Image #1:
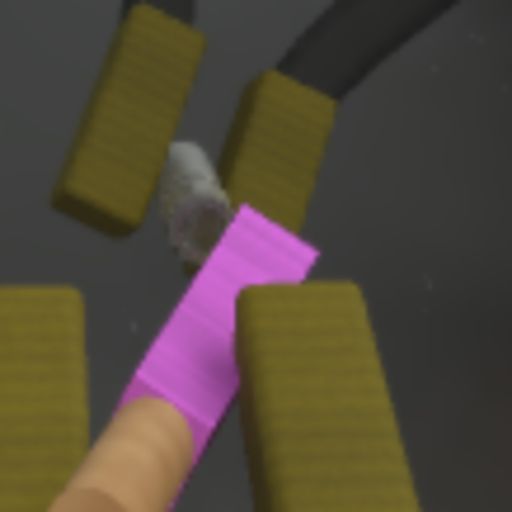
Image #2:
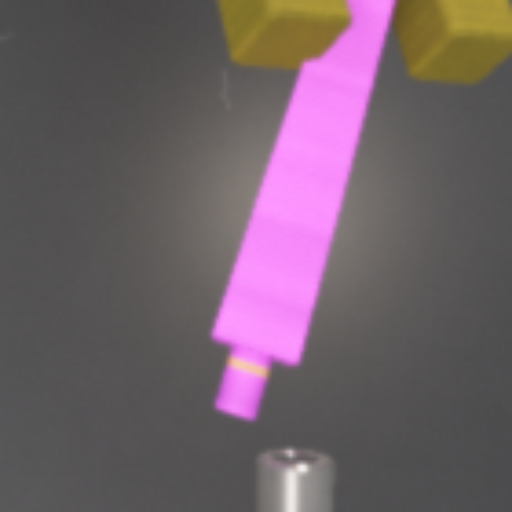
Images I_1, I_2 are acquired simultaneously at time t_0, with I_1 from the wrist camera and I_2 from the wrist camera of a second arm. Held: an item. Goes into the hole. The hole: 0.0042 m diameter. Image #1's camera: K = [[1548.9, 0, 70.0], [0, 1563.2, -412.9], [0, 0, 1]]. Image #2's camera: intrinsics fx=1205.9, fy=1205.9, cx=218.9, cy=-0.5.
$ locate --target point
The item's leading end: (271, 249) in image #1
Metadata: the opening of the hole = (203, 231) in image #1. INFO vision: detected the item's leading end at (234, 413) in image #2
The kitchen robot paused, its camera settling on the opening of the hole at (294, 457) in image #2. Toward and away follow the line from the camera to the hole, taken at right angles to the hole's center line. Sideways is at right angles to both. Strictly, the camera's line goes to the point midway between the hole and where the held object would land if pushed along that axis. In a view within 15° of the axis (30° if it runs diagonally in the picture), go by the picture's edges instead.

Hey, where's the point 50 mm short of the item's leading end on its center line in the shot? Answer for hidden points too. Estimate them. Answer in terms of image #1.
(134, 471)
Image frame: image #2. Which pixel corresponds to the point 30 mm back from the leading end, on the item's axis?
(328, 100)
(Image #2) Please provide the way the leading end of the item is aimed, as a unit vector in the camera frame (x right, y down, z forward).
[-0.31, 0.90, -0.31]
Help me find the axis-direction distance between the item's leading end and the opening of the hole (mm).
4.1 mm
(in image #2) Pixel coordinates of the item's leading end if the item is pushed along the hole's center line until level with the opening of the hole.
(233, 461)
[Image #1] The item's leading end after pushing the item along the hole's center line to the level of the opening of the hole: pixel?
(265, 237)
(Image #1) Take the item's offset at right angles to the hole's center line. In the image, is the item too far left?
No
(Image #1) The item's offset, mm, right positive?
5.2 mm
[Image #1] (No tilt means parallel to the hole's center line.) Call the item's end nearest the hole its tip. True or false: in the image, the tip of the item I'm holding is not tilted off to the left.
True
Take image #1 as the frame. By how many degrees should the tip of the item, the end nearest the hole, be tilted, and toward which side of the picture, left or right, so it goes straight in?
17.2° to the left
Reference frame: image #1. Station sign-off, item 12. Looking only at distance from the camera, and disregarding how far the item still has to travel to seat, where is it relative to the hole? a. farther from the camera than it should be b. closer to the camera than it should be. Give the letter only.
a
